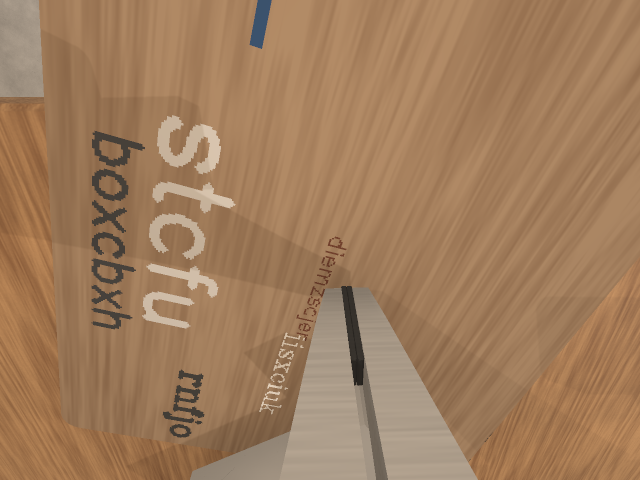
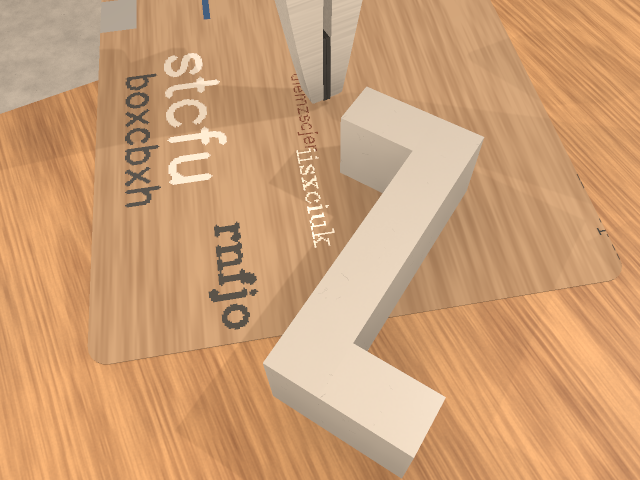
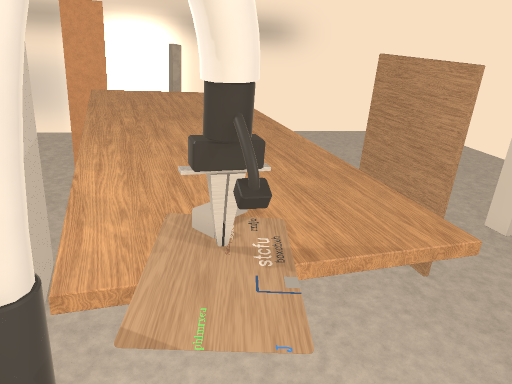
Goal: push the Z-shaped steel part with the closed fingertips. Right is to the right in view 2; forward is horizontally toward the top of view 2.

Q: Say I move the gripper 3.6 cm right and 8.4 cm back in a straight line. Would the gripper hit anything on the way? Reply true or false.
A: true
